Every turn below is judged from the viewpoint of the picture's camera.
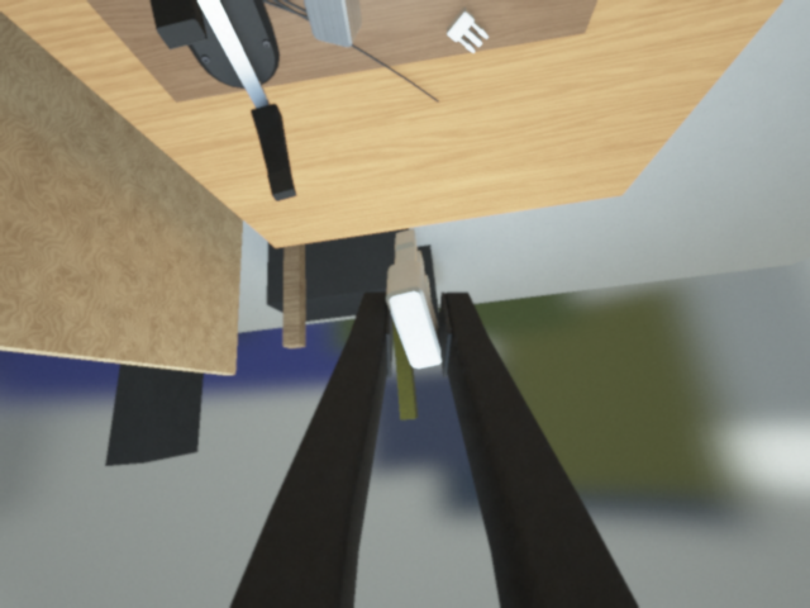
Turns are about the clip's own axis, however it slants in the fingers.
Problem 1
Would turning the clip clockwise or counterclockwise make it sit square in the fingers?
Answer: clockwise

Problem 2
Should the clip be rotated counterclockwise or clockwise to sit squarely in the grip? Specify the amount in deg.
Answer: 16 degrees clockwise
